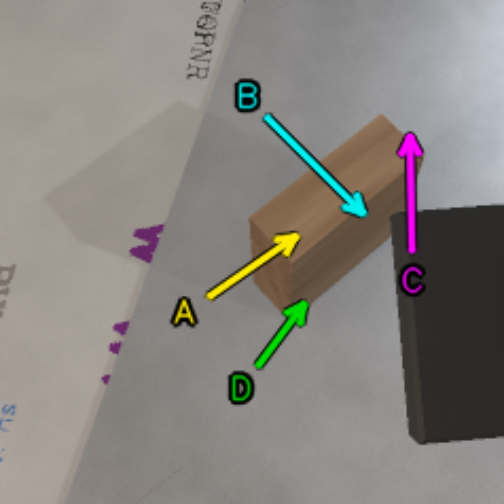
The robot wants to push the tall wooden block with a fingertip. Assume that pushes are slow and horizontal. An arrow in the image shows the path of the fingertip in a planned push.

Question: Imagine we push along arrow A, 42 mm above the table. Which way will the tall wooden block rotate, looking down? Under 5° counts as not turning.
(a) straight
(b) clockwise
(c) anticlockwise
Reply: a

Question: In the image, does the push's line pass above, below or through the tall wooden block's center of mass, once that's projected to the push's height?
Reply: Through it
